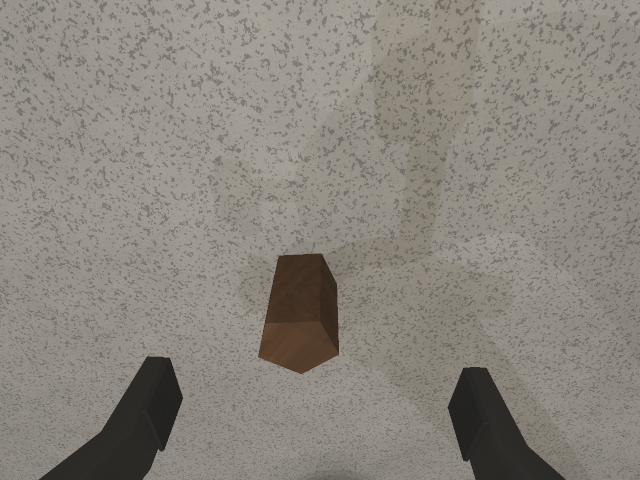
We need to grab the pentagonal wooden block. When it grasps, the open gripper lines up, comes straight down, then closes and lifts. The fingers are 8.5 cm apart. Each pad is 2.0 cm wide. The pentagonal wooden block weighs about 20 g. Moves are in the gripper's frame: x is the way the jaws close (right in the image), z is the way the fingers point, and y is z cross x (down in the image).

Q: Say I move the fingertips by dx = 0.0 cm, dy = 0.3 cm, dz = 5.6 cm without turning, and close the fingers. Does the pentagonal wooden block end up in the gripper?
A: Yes

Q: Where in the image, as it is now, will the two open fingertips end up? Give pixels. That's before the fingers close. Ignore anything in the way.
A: (222, 272) and (414, 278)

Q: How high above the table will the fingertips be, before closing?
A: 1.8 cm

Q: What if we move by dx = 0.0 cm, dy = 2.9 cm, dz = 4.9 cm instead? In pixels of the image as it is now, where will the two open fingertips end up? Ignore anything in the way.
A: (226, 324) and (409, 330)

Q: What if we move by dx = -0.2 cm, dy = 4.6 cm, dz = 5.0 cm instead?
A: (228, 346) and (399, 351)

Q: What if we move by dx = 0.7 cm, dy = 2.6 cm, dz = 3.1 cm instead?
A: (232, 351) and (435, 358)

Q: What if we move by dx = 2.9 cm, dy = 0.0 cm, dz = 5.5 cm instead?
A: (287, 269) and (483, 275)

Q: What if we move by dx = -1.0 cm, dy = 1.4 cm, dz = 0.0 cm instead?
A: (155, 403) and (414, 411)

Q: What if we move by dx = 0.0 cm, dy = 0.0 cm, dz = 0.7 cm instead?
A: (184, 359) and (448, 368)
